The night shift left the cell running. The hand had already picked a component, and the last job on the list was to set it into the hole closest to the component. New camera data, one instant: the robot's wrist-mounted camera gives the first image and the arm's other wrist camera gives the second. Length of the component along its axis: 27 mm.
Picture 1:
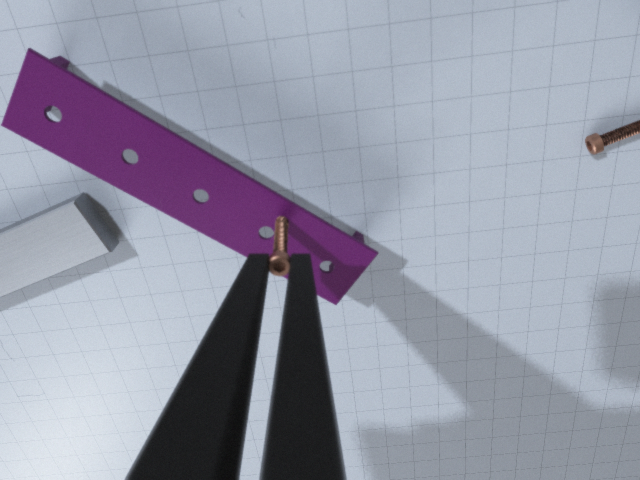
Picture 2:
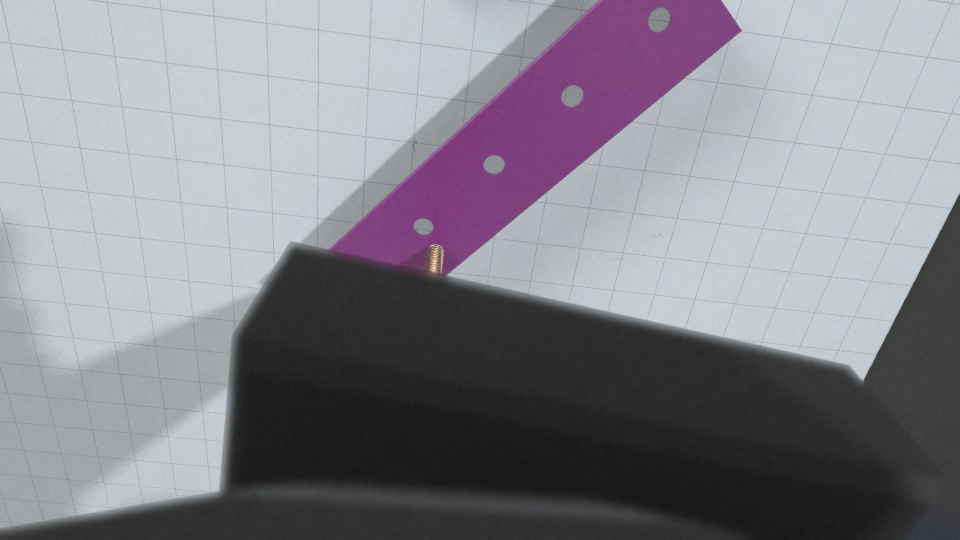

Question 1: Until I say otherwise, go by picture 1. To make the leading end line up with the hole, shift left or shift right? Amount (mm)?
4.0 mm left
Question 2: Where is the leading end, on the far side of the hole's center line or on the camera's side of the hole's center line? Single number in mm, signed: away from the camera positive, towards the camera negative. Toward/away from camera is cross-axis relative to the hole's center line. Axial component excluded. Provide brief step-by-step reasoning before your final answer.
Picture 1: leading end at [281, 221], hole at [266, 233]
Picture 2: leading end at [435, 251], hole at [423, 227]
Let g be the gap along the axis, d the offset away from picture 1's camera, and s the offset to the right in picture 1
s ≈ 4.0 mm
In picture 1 it looks -4.5 mm out along the axis: 0.48 g + 0.88 d - 0.02 s = -4.5
In picture 2 it looks 4.8 mm out along the axis: 0.42 g - 0.22 d + 0.88 s = 4.8
Solving: g = 0.3 mm, d = -5.2 mm
Answer: -5.2
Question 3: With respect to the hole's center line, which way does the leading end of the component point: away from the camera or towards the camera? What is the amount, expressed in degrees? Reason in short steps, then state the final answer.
Leading end at [281, 221]
20 mm back along its center line: [280, 254]
If it were straight, that would be at [276, 254]
The difference has a component of 0.8 px towards the camera
At about 3.21 px/mm, that's 0.8 / 3.21 = 0.2 mm
Its back end leans asin(0.2 / 20) = 1° that way, so its leading end points away from the camera
Answer: 1° away
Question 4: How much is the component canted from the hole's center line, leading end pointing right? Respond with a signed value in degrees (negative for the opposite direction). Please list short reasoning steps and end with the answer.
Leading end at [281, 221]
20 mm back along its center line: [280, 254]
If it were straight, that would be at [276, 254]
The difference has a component of 3.4 px right
At about 3.73 px/mm, that's 3.4 / 3.73 = 0.9 mm
Its back end leans asin(0.9 / 20) = 3° that way, so its leading end points left
Answer: -3
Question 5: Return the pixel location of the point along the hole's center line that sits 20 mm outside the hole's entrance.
[258, 267]
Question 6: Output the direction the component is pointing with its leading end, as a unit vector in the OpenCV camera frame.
[-0.05, -0.47, 0.88]
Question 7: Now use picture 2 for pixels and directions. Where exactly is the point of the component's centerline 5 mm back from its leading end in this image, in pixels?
[434, 261]
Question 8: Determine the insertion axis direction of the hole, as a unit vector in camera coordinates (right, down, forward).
[0.00, -0.47, 0.88]
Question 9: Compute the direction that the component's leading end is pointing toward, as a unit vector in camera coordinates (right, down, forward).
[0.01, -0.51, 0.86]
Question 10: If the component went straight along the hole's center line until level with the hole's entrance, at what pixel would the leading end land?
[436, 250]
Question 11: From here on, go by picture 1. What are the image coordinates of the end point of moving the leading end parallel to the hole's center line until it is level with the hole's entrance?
[282, 221]
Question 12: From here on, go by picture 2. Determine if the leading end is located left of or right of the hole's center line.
Right
